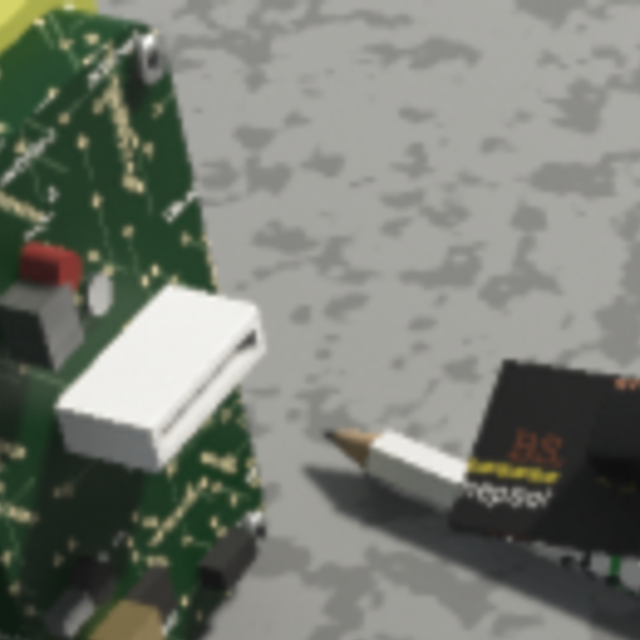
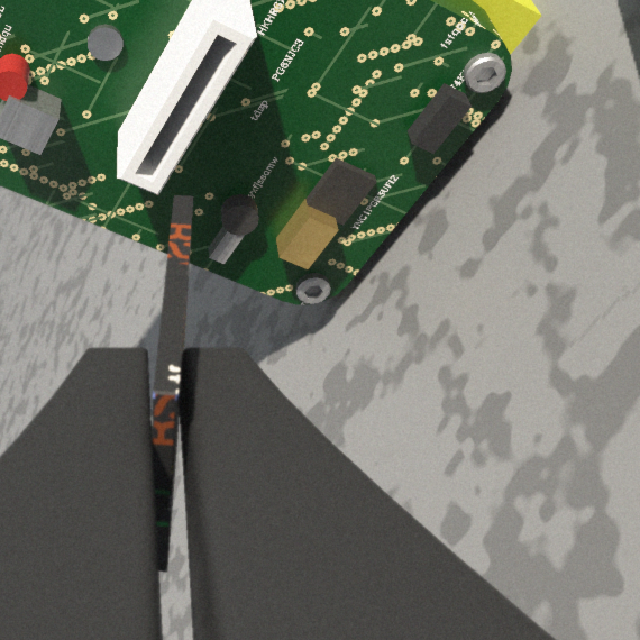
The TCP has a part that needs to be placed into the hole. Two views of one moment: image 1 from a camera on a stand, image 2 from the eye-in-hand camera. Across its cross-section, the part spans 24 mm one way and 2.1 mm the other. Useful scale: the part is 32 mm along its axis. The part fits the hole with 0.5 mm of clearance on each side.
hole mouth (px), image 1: [210, 388]
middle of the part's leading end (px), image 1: [477, 444]
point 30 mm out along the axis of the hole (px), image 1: [414, 435]
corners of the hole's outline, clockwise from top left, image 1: [253, 326], [258, 346], [165, 451], [160, 432]
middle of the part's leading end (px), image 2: [179, 284]
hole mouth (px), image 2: [183, 112]
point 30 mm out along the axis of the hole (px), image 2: [192, 234]
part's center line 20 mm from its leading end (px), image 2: [168, 401]
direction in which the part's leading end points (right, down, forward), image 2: [0.10, -0.63, 0.77]
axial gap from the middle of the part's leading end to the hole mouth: 39.7 mm
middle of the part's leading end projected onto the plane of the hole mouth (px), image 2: [169, 112]
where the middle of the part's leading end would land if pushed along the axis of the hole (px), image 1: [204, 380]
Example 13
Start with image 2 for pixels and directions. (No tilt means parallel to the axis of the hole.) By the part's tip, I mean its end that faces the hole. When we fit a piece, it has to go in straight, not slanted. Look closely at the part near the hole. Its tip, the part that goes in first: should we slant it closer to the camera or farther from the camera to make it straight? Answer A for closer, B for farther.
A
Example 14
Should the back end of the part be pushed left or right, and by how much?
Right, 4.8°
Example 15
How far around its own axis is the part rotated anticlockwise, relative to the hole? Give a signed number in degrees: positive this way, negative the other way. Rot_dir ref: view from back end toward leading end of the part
26.1
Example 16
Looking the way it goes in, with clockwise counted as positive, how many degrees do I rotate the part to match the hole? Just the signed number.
+26.1
